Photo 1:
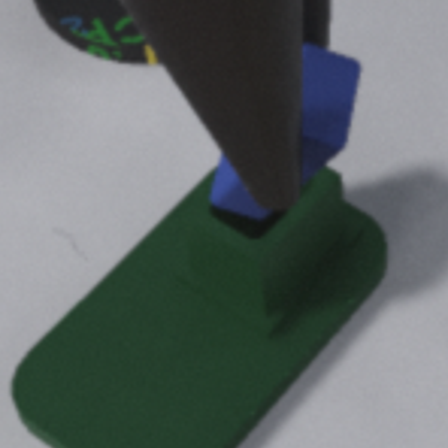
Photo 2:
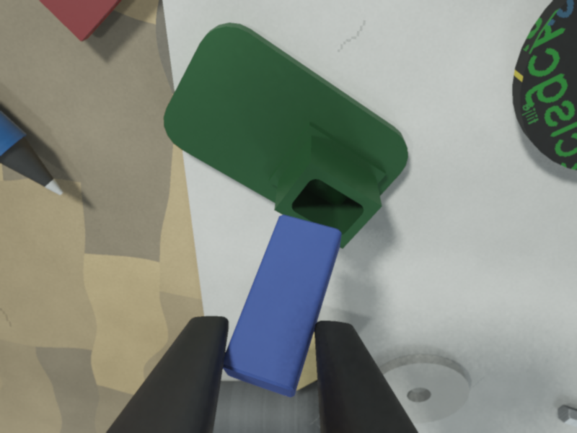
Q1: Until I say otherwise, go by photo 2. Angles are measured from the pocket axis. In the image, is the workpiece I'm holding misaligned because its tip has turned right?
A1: Yes

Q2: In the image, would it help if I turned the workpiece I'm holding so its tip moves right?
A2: No

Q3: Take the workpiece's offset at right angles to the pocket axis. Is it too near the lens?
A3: Yes

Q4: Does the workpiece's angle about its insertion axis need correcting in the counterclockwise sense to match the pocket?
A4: No.

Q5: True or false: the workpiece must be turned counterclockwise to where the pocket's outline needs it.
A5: False

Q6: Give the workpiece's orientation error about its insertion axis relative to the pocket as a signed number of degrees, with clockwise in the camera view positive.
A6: -30°

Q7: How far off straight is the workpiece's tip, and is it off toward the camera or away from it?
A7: 26°, toward the camera

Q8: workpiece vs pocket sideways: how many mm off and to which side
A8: 4.0 mm, left

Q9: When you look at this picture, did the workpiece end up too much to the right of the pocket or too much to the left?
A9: left

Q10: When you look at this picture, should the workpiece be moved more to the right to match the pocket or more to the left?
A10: right
